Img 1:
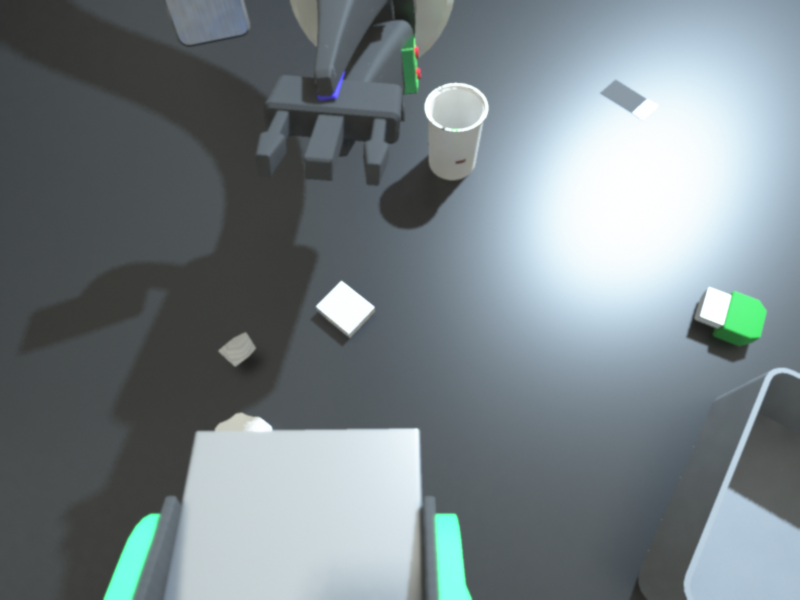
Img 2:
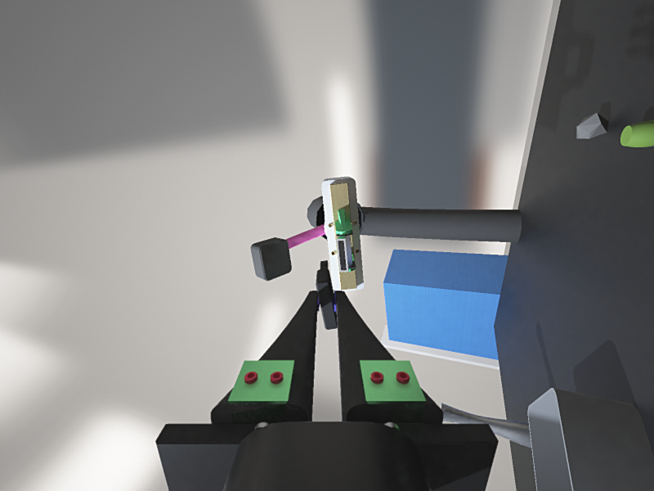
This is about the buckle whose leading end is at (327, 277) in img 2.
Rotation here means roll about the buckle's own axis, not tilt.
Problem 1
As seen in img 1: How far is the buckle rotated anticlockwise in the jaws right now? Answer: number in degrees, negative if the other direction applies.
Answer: -10
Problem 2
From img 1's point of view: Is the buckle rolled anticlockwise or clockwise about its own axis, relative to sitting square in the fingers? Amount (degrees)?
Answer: clockwise, 10 degrees
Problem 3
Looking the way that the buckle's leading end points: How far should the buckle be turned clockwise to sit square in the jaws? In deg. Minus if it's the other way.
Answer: 10
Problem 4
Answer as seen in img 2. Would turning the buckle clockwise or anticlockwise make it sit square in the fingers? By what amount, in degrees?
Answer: clockwise, 10 degrees
